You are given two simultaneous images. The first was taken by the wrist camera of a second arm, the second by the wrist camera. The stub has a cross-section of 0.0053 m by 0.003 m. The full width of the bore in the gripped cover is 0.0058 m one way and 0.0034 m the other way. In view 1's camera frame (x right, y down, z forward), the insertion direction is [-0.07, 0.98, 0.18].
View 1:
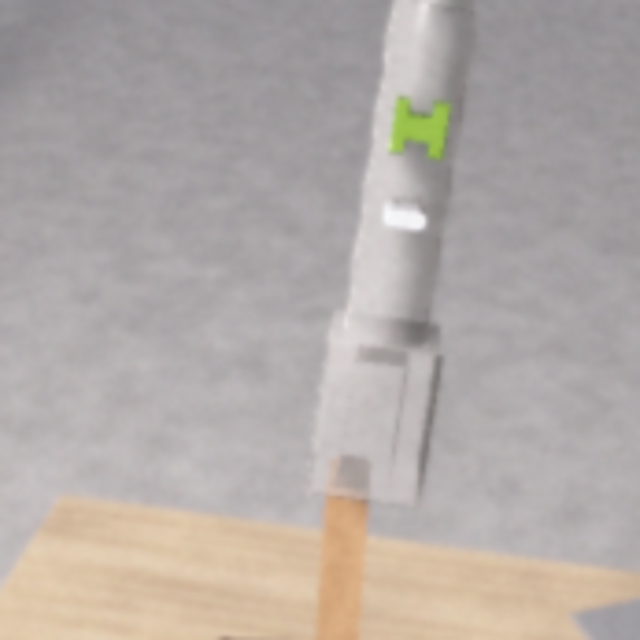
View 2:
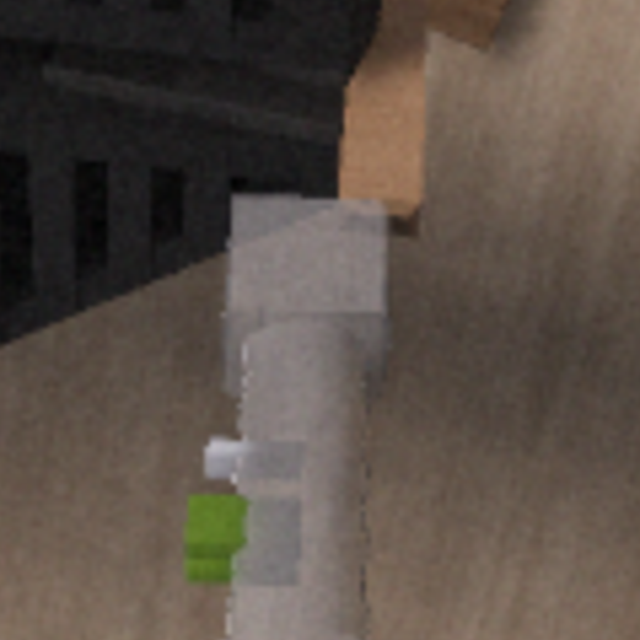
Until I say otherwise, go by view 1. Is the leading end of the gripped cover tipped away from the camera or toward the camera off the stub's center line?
toward
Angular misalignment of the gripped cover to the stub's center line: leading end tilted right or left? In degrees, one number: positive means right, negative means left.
-4
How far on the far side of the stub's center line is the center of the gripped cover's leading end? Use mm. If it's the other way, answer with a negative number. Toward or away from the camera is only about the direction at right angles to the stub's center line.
-4.3
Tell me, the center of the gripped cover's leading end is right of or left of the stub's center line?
right
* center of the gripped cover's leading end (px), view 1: (363, 479)
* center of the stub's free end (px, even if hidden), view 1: (349, 464)
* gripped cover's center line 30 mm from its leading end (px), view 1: (431, 38)
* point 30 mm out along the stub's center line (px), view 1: (380, 39)
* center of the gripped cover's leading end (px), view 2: (309, 238)
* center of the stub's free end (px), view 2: (377, 224)
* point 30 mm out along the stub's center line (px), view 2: (357, 577)
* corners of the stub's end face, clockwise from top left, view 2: (348, 213), (408, 217), (407, 235), (347, 231)
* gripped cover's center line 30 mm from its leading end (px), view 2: (298, 624)
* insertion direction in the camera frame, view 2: [0.01, -0.56, 0.83]
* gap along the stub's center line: 0.6 mm
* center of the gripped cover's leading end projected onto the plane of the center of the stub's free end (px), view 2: (309, 233)
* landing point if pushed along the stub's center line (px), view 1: (363, 488)
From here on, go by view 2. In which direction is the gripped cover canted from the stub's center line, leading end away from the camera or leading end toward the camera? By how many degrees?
toward, 4 deg
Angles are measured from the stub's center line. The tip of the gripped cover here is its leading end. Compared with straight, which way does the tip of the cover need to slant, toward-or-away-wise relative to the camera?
Away from the camera
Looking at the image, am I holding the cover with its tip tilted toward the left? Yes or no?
Yes
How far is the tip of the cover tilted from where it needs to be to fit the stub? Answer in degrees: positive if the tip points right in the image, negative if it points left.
-3°
